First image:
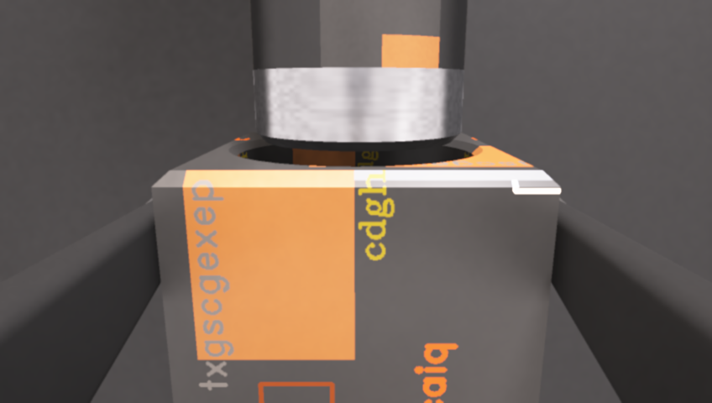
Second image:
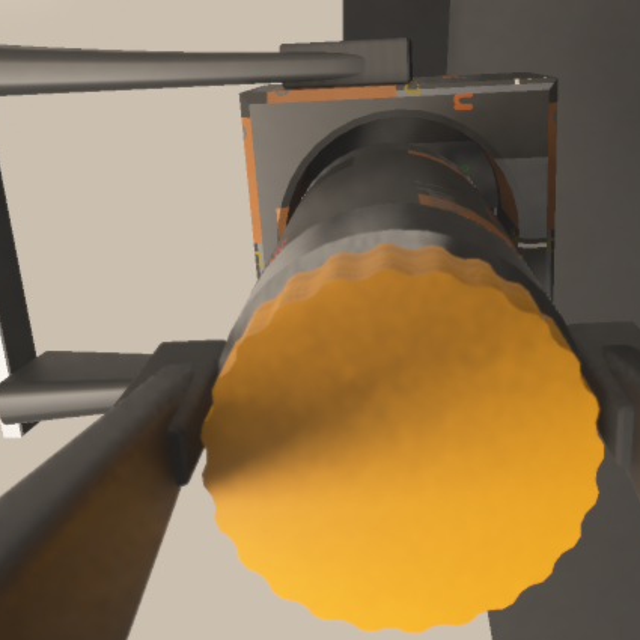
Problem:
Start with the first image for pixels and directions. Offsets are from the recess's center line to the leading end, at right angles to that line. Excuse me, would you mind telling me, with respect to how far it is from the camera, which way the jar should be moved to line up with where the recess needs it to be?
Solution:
Farther from the camera
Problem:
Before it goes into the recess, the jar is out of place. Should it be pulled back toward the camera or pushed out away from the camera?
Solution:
Pushed out
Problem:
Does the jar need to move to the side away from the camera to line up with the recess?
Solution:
Yes
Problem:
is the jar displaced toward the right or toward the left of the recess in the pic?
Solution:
toward the right
